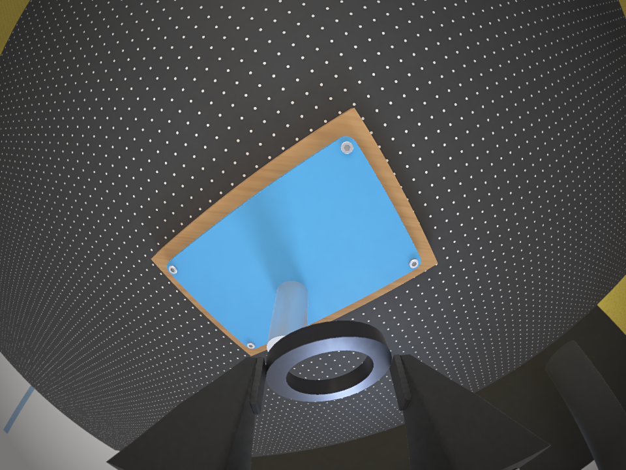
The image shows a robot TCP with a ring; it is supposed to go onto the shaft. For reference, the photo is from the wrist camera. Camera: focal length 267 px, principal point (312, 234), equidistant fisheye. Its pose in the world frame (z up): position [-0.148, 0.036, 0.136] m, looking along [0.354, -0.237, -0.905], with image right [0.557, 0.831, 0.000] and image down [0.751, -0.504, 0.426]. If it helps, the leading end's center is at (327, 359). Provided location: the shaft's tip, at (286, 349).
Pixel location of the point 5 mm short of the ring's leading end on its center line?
(329, 371)
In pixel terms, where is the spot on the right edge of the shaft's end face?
(306, 350)
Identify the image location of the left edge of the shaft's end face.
(266, 347)
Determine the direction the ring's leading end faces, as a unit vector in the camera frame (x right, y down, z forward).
[-0.13, -0.50, 0.86]
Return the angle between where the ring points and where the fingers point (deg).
9
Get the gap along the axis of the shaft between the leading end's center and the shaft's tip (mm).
29.2
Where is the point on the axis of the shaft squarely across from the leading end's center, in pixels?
(282, 399)
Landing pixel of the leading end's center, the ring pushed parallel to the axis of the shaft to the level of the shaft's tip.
(324, 305)
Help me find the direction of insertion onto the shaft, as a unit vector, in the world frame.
[0.00, 0.00, -1.00]
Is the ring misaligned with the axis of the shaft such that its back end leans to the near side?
No
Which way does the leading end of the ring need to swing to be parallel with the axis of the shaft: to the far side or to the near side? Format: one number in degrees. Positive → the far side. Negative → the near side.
5
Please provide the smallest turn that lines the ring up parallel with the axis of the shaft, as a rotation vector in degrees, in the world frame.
[4, -9, 0]
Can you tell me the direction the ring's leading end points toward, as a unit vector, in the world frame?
[-0.15, -0.06, -0.99]
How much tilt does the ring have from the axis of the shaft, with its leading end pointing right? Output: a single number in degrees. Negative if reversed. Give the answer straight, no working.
-8
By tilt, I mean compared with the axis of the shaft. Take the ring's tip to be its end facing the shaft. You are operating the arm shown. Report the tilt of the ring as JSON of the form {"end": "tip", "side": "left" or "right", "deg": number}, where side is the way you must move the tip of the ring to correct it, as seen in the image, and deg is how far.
{"end": "tip", "side": "right", "deg": 8}
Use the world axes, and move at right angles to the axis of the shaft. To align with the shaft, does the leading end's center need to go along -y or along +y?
-y
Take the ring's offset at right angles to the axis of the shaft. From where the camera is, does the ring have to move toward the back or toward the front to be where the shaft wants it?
back
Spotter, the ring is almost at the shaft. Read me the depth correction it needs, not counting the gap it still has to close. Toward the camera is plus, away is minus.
-29.8 mm
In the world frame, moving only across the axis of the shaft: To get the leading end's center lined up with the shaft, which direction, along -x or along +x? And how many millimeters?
14.2 mm +x
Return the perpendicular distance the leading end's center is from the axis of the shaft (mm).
34.0
